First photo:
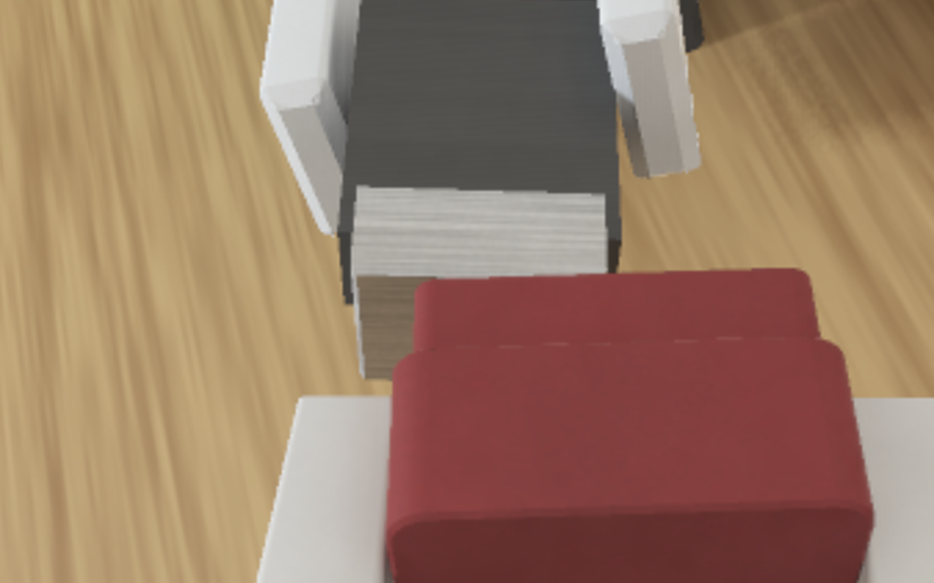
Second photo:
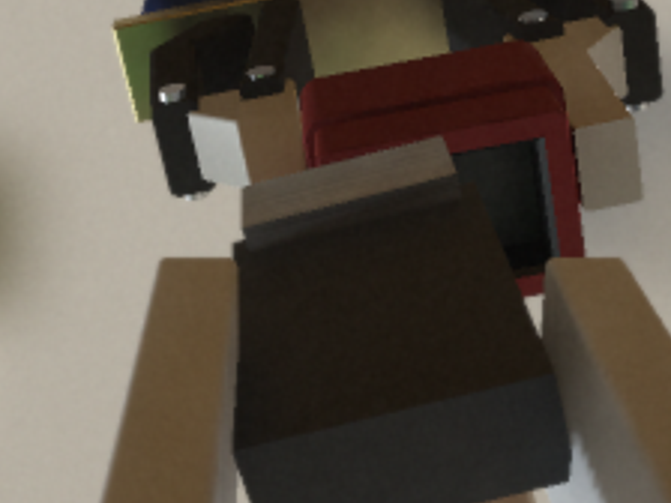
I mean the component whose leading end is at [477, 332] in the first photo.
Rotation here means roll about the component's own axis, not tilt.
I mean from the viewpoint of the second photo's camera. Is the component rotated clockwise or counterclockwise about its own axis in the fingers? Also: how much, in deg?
14.8° counterclockwise
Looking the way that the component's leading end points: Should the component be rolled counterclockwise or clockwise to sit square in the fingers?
clockwise
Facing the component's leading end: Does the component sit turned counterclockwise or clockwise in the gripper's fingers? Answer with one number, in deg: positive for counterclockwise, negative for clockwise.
-14.8
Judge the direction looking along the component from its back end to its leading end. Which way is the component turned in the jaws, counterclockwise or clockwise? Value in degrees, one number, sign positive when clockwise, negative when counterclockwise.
-14.8
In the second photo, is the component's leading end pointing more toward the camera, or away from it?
away
